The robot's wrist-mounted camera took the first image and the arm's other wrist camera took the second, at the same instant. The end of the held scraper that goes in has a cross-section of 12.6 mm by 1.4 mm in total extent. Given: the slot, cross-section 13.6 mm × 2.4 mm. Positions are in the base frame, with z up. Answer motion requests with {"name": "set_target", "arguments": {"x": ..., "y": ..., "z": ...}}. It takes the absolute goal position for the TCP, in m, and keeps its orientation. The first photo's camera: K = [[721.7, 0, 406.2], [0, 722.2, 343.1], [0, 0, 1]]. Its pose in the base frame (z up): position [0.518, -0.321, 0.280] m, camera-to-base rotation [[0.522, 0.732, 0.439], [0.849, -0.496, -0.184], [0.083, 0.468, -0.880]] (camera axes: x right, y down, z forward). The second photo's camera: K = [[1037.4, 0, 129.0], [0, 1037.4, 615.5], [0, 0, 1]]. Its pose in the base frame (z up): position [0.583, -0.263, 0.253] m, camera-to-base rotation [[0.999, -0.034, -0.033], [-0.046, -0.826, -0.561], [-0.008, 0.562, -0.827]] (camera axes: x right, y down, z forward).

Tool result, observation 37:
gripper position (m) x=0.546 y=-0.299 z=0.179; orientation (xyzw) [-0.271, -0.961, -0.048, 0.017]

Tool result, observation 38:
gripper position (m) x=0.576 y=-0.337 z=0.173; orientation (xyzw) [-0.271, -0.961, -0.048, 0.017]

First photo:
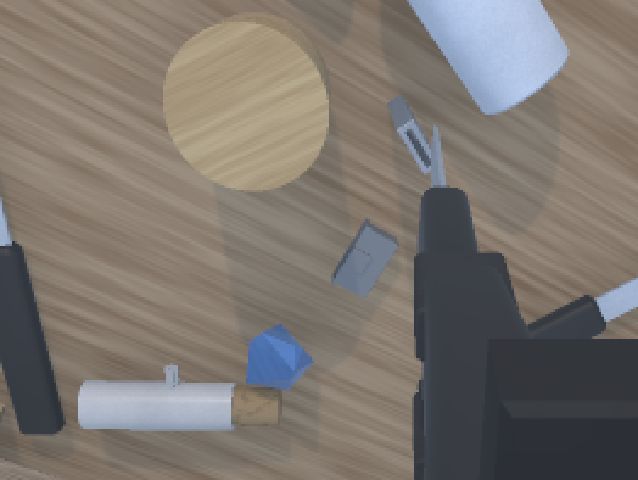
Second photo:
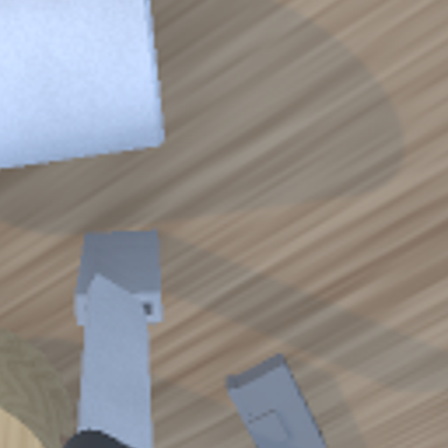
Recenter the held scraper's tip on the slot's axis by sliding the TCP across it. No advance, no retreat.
{"name": "set_target", "arguments": {"x": 0.576, "y": -0.342, "z": 0.173}}
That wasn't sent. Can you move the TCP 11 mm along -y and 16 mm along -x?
{"name": "set_target", "arguments": {"x": 0.560, "y": -0.348, "z": 0.173}}
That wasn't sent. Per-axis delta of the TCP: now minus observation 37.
x=0.030 y=-0.038 z=-0.006
